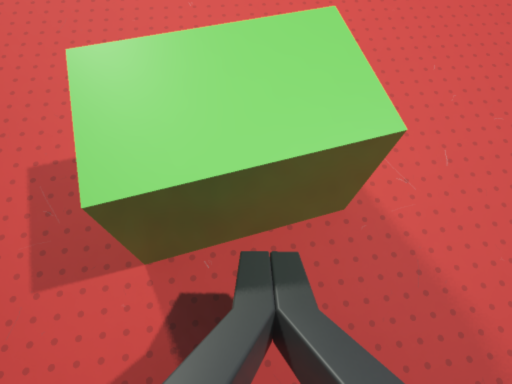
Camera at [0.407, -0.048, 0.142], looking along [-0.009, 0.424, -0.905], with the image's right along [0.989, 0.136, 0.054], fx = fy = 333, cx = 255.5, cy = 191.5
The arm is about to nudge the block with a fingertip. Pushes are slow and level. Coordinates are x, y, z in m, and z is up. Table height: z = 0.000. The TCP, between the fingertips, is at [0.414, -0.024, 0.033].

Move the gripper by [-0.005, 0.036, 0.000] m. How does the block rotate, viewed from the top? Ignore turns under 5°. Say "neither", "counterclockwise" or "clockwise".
counterclockwise

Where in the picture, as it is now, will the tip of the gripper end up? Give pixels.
[267, 170]

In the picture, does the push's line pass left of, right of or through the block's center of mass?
Right of it

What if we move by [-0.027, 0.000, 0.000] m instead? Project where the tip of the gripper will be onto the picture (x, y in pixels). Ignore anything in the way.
[187, 255]

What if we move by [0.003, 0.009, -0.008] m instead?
[278, 248]
